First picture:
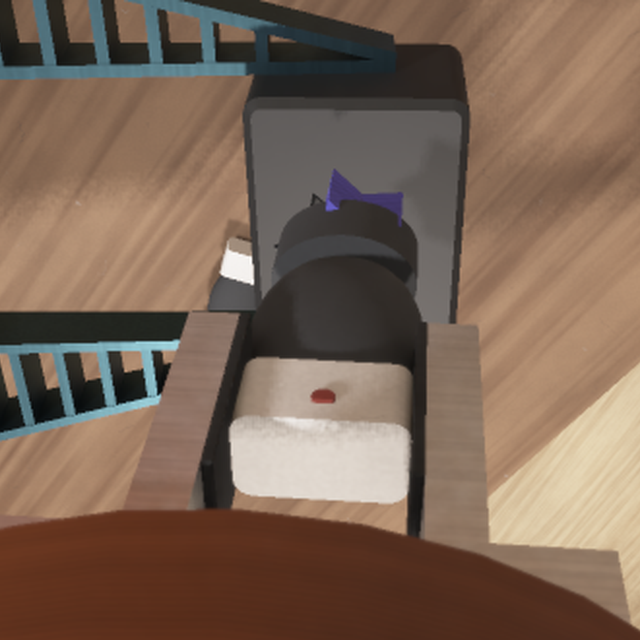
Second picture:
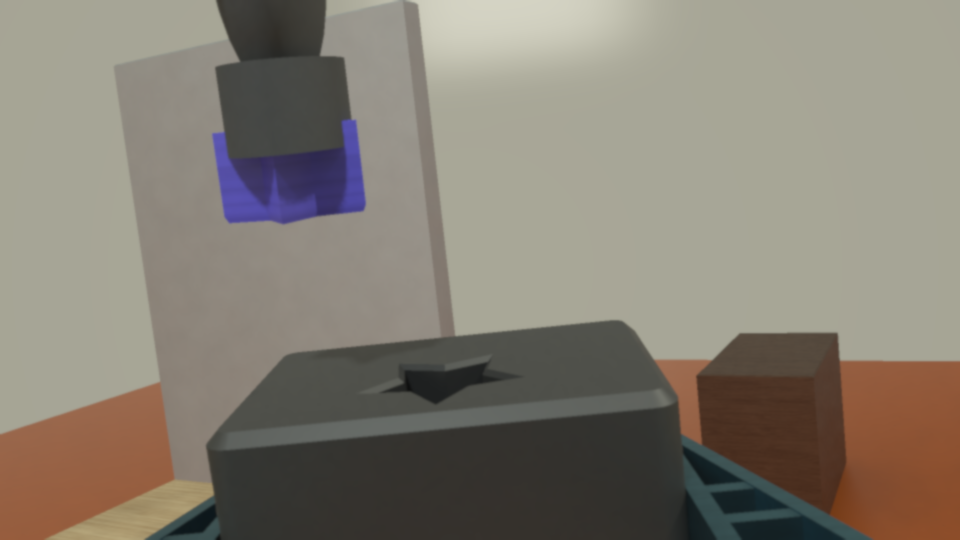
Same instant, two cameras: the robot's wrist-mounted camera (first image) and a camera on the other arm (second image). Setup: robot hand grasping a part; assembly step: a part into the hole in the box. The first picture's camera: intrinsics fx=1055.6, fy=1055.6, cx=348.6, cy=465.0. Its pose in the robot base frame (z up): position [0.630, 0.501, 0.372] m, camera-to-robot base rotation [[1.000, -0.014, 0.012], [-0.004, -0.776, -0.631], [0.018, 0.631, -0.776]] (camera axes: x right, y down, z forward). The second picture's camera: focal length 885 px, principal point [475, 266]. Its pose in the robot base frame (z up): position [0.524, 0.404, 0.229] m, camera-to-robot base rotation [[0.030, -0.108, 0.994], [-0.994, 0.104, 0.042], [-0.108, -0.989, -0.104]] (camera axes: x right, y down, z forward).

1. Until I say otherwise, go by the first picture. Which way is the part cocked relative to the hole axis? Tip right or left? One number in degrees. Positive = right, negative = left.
+2
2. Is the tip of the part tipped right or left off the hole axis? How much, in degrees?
2 deg right
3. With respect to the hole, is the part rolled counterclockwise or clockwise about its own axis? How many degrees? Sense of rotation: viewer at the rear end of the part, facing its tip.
1 deg clockwise
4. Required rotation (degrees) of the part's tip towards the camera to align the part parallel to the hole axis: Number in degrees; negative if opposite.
-1
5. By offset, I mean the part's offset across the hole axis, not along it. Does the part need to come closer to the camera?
No.
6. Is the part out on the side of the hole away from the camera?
No
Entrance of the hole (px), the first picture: [333, 247]
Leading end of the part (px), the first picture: [352, 221]
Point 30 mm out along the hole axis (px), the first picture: [324, 339]
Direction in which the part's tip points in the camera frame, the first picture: [0.06, -0.64, 0.76]
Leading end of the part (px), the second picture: [301, 214]
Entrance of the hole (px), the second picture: [441, 377]
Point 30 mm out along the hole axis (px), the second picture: [411, 129]
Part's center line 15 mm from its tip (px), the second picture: [285, 91]
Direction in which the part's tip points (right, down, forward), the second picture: [0.09, 0.98, 0.19]
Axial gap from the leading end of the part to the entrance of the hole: 21.3 mm
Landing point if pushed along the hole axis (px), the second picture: [325, 380]
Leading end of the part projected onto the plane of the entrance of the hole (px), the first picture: [356, 163]
